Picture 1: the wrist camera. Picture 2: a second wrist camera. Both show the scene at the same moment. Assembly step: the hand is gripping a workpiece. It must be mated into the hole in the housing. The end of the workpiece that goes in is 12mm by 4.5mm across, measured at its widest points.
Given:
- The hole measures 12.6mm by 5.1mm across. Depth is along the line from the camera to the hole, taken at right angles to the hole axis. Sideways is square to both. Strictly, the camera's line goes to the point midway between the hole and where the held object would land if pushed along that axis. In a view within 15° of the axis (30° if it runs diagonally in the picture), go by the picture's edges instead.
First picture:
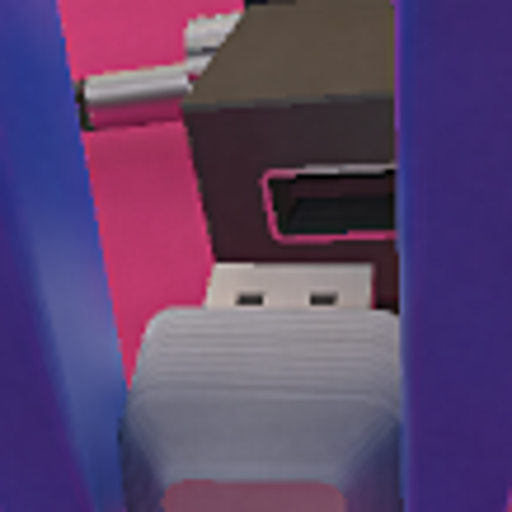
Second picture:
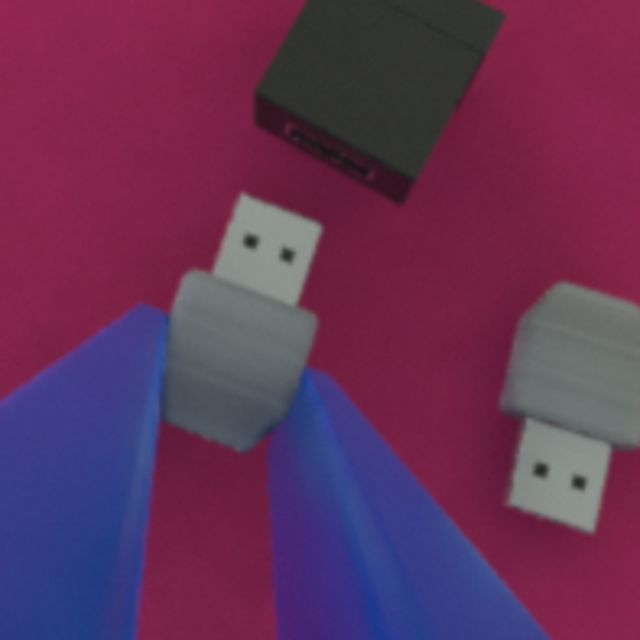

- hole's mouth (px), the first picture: (349, 202)
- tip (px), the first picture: (294, 290)
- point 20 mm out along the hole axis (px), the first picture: (283, 332)
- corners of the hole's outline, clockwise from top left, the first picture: (266, 176), (424, 167), (433, 229), (278, 236)
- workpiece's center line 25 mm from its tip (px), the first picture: (264, 471)
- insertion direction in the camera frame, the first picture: [0.24, -0.65, 0.72]
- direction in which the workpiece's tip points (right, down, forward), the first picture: [0.07, -0.64, 0.76]
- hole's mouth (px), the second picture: (329, 151)
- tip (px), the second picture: (279, 210)
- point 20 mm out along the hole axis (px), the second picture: (259, 279)
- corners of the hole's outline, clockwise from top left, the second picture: (290, 125), (371, 170), (368, 178), (289, 134)
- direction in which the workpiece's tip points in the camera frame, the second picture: [0.33, -0.88, 0.33]
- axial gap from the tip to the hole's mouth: 10.2 mm
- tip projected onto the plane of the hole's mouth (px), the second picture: (315, 147)
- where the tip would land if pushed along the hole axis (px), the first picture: (326, 227)
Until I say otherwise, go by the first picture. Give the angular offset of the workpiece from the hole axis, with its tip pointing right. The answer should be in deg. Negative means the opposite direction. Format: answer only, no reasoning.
-8
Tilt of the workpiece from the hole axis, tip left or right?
left
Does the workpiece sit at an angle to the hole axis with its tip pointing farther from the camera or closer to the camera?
farther
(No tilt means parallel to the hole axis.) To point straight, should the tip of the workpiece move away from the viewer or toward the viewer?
toward
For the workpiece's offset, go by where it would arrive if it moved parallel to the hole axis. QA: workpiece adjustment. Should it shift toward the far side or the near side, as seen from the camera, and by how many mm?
Near side, 2.8 mm
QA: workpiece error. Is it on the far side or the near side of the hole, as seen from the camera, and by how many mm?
Far side, 2.8 mm
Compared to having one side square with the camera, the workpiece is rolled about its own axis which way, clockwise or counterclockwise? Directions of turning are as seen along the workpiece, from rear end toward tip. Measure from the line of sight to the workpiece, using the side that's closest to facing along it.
counterclockwise
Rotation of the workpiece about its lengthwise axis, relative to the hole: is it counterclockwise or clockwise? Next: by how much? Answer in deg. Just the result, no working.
clockwise, 8 degrees
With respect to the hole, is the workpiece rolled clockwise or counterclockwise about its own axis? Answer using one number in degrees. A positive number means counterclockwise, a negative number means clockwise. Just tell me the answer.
-8
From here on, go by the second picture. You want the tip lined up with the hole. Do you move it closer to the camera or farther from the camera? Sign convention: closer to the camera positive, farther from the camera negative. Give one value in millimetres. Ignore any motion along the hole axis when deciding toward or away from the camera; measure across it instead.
2.1
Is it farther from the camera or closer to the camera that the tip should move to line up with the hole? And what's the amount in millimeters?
closer, 2.1 mm
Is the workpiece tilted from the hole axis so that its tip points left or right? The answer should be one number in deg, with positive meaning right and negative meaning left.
-10
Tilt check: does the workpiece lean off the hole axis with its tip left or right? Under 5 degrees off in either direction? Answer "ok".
left
